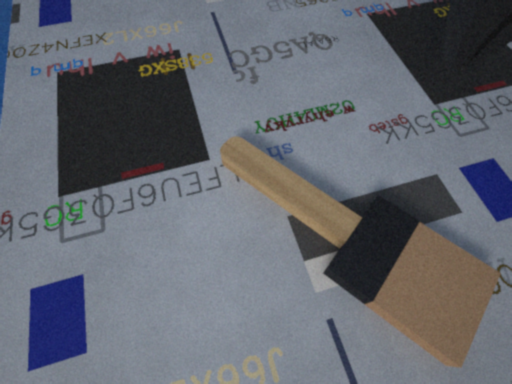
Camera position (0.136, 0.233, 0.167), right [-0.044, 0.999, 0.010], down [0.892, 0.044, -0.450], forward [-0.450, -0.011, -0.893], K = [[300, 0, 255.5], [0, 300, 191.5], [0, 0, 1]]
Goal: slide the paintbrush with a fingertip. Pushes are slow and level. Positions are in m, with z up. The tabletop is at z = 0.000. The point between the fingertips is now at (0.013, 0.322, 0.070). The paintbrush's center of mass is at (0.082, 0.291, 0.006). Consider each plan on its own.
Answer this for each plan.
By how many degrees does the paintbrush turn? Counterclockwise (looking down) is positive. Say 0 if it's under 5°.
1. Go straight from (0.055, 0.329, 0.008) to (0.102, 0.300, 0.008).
-26
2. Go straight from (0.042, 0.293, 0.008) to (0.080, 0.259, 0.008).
26
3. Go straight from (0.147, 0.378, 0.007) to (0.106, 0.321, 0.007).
0
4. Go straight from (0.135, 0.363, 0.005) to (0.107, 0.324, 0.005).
0
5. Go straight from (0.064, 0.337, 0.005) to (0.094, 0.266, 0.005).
-18
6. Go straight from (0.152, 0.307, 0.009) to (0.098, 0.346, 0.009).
30
